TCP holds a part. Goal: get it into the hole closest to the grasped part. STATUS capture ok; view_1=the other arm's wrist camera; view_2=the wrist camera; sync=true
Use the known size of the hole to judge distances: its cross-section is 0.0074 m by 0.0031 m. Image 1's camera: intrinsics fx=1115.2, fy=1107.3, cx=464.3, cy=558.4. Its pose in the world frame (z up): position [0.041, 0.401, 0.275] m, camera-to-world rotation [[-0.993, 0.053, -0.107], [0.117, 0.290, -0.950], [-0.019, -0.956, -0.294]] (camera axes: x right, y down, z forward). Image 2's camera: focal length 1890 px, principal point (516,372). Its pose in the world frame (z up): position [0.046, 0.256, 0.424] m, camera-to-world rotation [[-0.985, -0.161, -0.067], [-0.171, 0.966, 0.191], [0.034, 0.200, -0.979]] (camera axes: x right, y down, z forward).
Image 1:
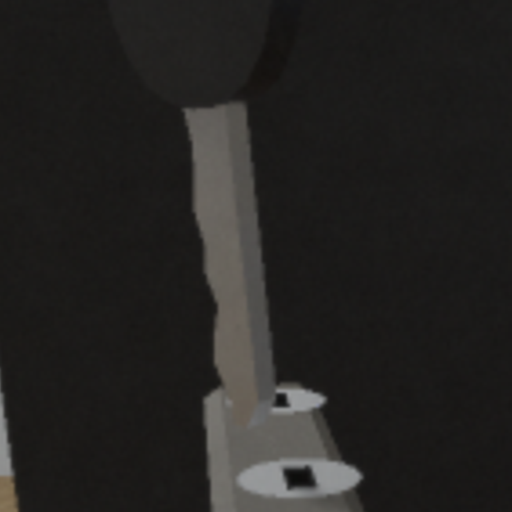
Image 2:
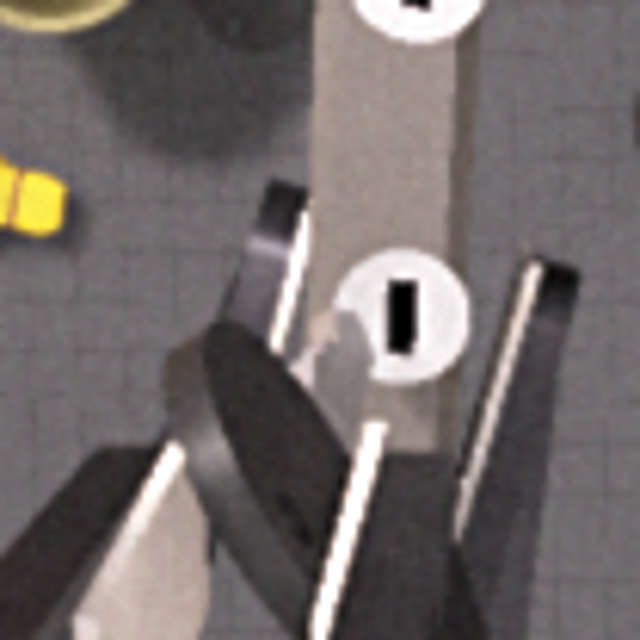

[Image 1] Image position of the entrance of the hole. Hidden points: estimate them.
(299,477)
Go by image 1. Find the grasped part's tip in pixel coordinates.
(250,423)
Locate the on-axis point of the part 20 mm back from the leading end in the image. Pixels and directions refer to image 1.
(226,219)
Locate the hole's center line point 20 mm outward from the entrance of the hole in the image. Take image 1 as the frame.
(291,281)
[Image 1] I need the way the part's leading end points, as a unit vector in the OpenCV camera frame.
[0.04, 0.92, 0.40]
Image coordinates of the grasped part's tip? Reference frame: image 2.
(349,323)
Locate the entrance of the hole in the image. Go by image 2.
(401,317)
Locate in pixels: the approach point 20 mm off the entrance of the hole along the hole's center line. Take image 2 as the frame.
(398,383)
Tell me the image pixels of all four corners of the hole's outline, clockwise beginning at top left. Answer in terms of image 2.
(386,277), (420,279), (416,356), (383,354)
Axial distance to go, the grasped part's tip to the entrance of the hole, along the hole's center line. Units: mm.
6 mm
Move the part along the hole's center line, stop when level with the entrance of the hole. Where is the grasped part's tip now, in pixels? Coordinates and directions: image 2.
(351,306)
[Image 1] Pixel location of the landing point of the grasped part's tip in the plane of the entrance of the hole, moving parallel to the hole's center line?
(253,477)
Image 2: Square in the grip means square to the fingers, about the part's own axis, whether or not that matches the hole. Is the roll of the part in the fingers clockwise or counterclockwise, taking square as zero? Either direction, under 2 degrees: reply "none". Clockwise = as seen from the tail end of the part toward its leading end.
counterclockwise
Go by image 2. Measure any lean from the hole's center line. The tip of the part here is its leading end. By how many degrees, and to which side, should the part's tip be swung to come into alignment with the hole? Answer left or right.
3.3 degrees, left
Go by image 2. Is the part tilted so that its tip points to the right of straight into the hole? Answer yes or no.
yes
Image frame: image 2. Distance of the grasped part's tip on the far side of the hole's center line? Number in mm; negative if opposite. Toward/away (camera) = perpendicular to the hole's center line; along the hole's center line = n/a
-1
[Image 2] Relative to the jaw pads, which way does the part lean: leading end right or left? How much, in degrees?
0.0 degrees
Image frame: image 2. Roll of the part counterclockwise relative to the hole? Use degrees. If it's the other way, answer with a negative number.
34.5
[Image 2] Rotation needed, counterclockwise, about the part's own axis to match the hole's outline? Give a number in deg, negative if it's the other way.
-34.5
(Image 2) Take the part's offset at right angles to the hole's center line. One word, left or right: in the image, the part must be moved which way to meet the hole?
right
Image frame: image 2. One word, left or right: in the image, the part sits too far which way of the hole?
left
